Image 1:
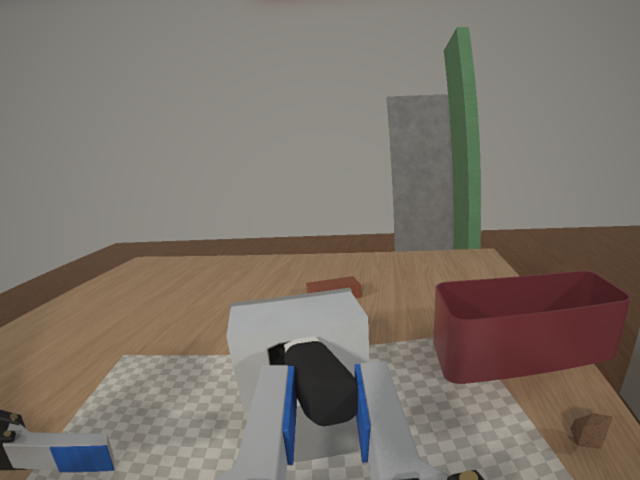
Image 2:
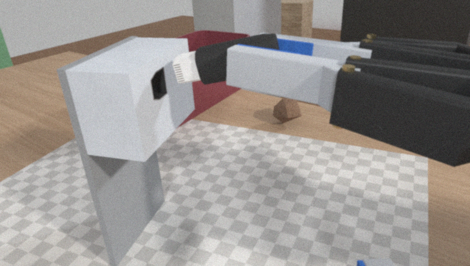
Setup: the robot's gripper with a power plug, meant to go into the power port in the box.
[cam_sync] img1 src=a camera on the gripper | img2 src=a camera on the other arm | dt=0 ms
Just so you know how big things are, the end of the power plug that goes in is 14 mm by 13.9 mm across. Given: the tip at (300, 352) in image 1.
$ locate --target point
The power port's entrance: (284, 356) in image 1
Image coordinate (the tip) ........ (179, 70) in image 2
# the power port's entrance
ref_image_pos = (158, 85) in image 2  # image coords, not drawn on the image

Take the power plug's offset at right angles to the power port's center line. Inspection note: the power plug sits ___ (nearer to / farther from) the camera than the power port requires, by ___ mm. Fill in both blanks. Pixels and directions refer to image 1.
Nearer to, 5.7 mm

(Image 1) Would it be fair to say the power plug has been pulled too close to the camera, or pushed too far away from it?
pulled
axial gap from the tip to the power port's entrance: 9.0 mm
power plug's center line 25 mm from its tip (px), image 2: (224, 61)
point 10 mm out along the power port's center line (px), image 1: (285, 367)

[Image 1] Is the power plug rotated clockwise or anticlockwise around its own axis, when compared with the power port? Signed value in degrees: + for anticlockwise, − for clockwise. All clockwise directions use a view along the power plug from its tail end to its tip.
-2

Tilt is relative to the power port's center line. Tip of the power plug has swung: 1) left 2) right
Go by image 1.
1

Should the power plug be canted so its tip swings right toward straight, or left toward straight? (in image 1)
Right

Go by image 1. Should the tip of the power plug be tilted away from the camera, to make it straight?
No
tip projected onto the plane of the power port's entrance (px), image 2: (163, 69)
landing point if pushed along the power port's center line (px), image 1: (298, 343)
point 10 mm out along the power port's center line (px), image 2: (176, 86)
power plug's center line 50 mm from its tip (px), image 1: (332, 400)
